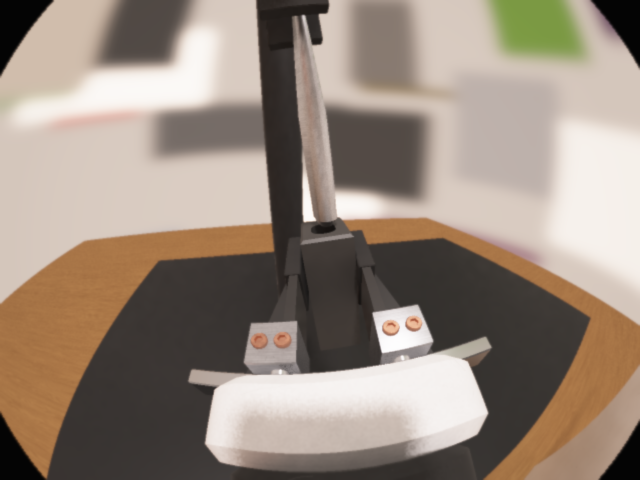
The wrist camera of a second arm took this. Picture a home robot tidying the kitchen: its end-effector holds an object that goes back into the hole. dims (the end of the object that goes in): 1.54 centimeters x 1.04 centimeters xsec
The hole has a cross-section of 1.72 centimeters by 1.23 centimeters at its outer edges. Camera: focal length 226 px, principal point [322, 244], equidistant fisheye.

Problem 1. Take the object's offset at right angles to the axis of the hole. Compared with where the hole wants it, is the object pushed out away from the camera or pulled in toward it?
Pushed out
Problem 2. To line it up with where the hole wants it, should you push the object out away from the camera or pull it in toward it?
Pull in
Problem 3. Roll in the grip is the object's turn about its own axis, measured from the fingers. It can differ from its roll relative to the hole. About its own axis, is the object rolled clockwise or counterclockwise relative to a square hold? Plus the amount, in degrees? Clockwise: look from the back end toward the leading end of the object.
counterclockwise, 21 degrees
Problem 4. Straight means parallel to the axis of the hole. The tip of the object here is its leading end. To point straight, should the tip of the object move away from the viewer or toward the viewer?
toward
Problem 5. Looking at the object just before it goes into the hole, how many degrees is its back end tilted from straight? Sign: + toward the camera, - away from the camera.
+8°
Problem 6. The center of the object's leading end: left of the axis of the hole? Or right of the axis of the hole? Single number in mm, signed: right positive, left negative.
+1.7
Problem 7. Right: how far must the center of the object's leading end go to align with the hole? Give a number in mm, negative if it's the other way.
-1.7
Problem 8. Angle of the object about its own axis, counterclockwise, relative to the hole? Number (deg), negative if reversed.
+21
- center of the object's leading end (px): [325, 223]
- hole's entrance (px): [323, 228]
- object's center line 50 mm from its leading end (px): [313, 125]
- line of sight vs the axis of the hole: 73 degrees
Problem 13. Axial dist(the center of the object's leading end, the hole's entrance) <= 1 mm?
yes
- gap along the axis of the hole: 0.8 mm
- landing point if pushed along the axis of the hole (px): [326, 224]
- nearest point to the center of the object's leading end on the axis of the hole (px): [322, 226]
